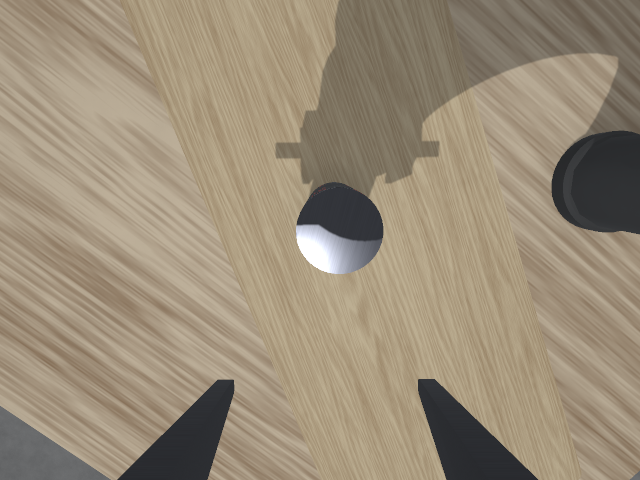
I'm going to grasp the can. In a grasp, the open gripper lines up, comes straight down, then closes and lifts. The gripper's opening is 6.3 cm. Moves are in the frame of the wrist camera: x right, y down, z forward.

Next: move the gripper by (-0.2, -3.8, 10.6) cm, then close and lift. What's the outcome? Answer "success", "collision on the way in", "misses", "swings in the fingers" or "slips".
collision on the way in

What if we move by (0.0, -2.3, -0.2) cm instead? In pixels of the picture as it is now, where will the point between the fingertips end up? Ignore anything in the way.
(325, 319)

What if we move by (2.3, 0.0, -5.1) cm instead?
(439, 479)

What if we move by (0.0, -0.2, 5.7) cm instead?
(324, 335)
